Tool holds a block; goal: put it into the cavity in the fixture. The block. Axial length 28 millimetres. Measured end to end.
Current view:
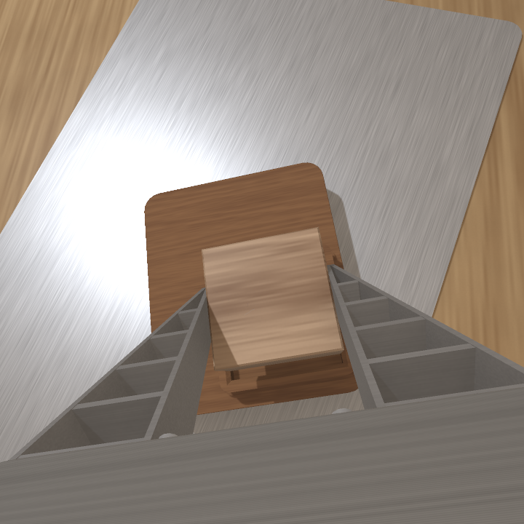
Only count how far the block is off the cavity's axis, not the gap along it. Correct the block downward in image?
Yes

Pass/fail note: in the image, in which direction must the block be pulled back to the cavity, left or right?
Left
